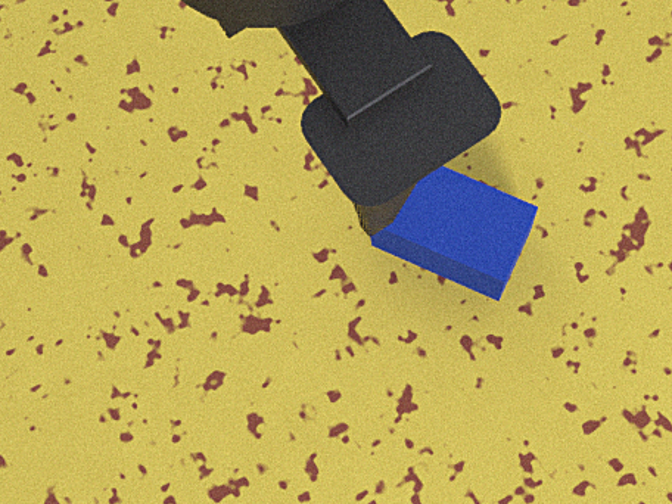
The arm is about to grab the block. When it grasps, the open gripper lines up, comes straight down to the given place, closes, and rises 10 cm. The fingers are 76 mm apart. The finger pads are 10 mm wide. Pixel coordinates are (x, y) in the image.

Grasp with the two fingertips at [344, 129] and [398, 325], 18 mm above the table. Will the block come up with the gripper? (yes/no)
no
